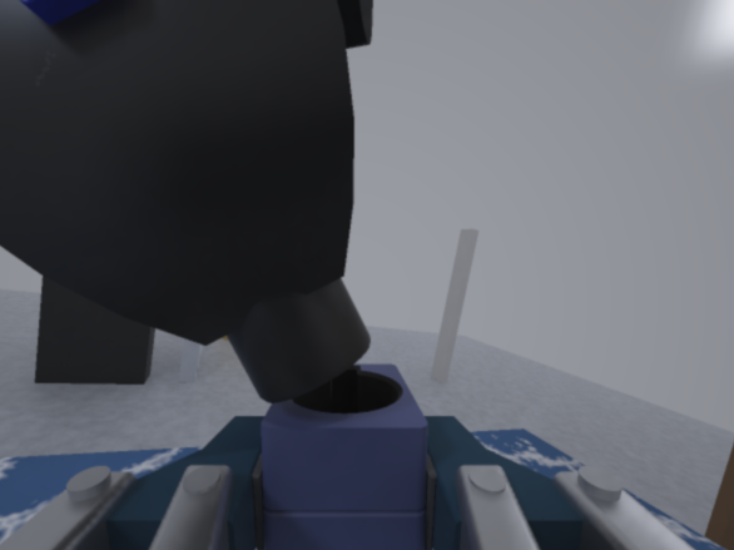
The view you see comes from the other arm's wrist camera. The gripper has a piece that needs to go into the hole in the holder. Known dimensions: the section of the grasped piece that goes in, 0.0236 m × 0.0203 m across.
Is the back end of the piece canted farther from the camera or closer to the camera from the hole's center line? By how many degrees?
Farther, 1°

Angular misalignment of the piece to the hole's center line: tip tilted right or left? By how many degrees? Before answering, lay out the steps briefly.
Tip at (318, 368)
50 mm back along its center line: (170, 84)
If it were straight, that would be at (315, 47)
The difference has a component of 148.4 px left
At about 6.61 px/mm, that's 148.4 / 6.61 = 22.5 mm
Its back end leans asin(22.5 / 50) = 27° that way, so its tip points right
=> Right, 27°

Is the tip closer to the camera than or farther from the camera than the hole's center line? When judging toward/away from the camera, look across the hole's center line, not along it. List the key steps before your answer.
Tip at (318, 368), hole at (344, 387)
Gap along the axis ≈ 6.7 mm
Pushed straight in, it lands at (318, 406)
Its miss has a component of 18.9 px closer to the camera
Scale that way ≈ 2.19 px/mm
Offset = 18.9 / 2.19 = 8.6 mm
=> Closer

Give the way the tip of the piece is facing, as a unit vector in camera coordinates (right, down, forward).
[0.45, 0.89, 0.08]

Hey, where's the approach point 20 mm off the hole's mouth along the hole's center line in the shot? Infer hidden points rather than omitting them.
(344, 286)

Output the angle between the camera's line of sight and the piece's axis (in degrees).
77°

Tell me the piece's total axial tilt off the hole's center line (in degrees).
27°
